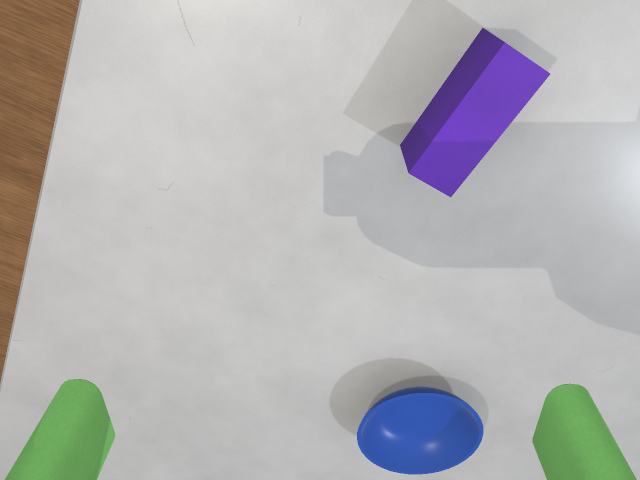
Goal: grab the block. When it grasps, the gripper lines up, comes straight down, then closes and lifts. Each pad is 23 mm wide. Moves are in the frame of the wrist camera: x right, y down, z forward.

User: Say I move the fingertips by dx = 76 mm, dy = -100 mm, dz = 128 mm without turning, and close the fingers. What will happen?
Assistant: It's held firmly, and lifts cleanly.

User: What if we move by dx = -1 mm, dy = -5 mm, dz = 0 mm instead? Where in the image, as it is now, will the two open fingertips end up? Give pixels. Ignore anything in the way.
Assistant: (105, 389) and (533, 394)

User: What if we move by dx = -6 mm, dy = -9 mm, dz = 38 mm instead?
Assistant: (141, 340) and (465, 342)

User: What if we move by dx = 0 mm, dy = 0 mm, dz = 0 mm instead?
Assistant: (110, 411) and (538, 416)
